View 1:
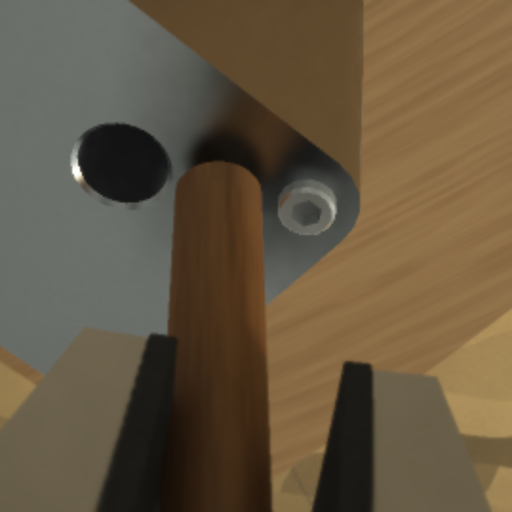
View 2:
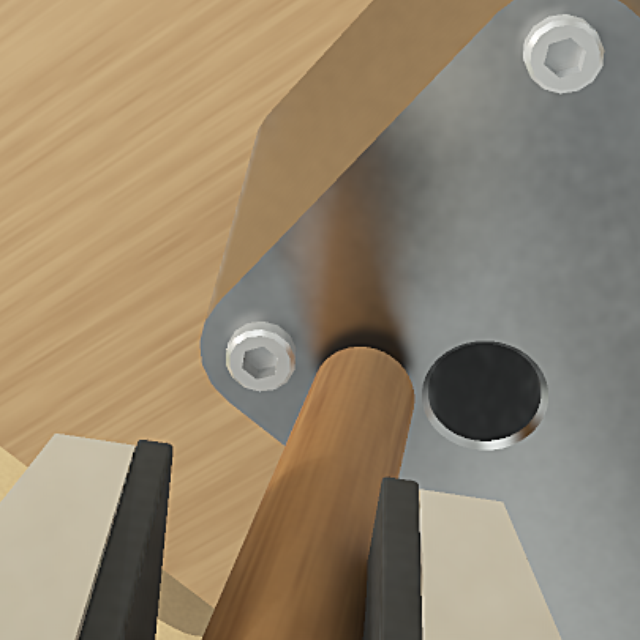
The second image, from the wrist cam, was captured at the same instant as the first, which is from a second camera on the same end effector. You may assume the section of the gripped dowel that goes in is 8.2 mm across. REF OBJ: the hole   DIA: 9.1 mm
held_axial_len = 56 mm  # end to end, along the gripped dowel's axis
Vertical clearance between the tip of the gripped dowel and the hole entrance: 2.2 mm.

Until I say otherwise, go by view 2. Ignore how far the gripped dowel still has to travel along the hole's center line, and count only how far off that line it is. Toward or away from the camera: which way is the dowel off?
Toward the camera
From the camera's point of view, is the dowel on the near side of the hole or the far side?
The near side.
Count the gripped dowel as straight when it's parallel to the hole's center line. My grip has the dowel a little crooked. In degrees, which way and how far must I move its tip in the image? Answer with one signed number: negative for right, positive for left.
6°
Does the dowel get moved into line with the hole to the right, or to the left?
right
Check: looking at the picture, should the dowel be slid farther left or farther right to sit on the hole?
Farther right
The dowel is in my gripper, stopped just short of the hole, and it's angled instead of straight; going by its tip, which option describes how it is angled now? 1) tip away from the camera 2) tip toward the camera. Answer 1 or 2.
1
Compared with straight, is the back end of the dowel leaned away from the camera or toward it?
Toward the camera
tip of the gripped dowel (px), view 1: [218, 193]
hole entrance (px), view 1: [121, 167]
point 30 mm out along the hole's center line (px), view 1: [36, 386]
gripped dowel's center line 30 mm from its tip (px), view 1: [215, 468]
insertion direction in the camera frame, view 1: [0.11, -0.43, 0.89]
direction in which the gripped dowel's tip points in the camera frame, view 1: [-0.01, -0.56, 0.83]
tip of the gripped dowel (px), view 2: [363, 395]
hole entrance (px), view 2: [484, 396]
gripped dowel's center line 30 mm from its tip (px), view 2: [293, 612]
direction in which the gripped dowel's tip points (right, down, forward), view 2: [0.22, -0.15, 0.97]
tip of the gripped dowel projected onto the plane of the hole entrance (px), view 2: [363, 380]
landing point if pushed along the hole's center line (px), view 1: [221, 180]
